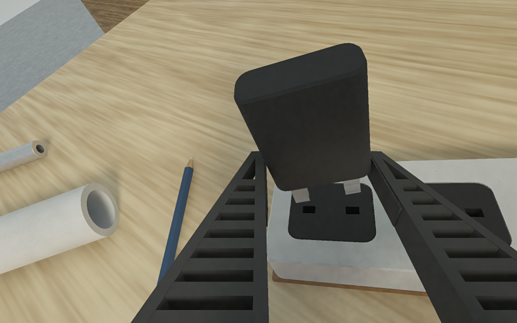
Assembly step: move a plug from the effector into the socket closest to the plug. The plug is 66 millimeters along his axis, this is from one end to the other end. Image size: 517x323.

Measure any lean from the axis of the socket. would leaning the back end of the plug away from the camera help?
yes
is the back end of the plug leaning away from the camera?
no
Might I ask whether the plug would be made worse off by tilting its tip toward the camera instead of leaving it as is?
No
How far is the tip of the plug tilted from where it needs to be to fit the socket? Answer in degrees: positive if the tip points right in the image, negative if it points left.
+3.8°
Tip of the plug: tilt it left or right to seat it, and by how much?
Left by 3.8°
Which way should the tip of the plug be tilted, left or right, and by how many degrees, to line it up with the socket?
Left, 3.8 degrees
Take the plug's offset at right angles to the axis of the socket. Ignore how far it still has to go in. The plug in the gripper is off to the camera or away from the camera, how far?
To the camera, 6.0 mm.
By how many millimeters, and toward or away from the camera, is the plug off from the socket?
6.0 mm toward the camera.
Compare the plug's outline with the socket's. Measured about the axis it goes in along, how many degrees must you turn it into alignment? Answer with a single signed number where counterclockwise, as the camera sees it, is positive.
-9.6 degrees
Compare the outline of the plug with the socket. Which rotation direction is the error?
Counterclockwise
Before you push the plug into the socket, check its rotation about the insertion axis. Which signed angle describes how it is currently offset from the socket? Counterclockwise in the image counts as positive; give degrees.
+9.6°
